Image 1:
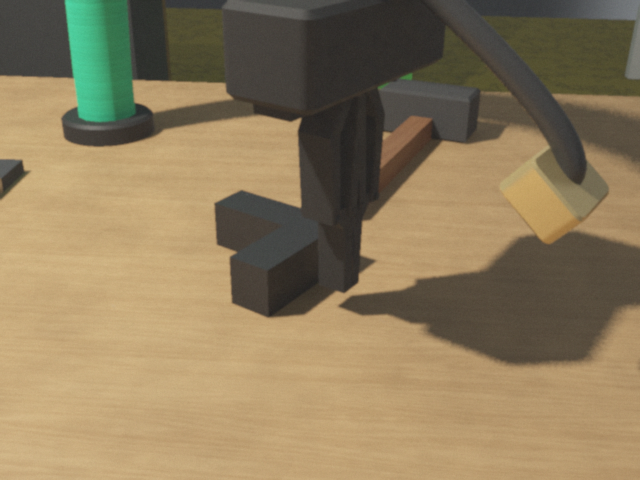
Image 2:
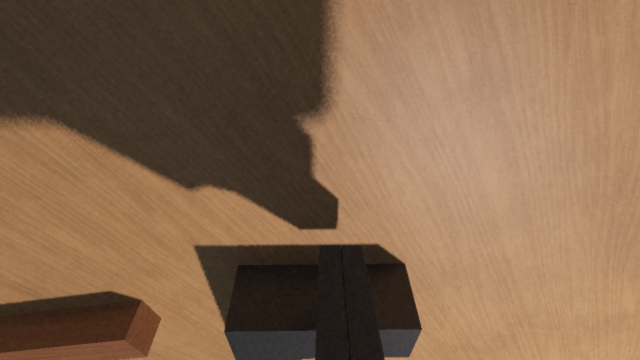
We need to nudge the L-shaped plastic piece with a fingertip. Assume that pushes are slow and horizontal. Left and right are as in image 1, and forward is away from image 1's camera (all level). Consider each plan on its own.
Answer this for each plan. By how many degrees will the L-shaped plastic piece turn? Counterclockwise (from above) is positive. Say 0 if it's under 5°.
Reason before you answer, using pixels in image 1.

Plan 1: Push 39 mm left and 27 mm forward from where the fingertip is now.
Center of mass: (277, 246)
Path: (338, 283) to (277, 261)
Looking along the push, its line passes 18 mm left of the center of mass.
Pushing on the left turns it clockwise.
Answer: -11

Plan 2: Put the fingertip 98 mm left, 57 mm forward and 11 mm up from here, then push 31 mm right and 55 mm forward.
Center of mass: (277, 246)
Path: (192, 225) to (246, 193)
Looking along the push, its line passes 54 mm left of the center of mass.
Pushing on the left turns it clockwise.
Answer: -33
